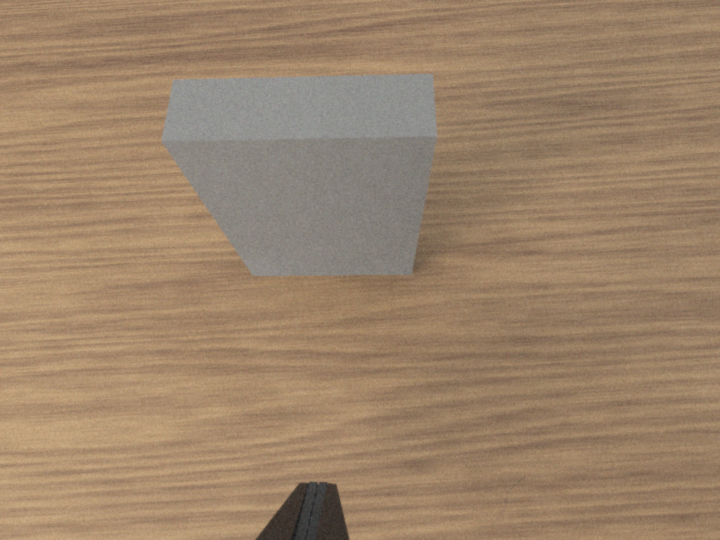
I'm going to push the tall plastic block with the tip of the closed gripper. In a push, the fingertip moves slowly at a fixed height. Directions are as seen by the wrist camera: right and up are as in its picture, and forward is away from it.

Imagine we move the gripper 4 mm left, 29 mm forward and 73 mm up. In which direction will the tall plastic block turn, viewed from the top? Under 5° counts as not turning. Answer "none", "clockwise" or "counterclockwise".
clockwise
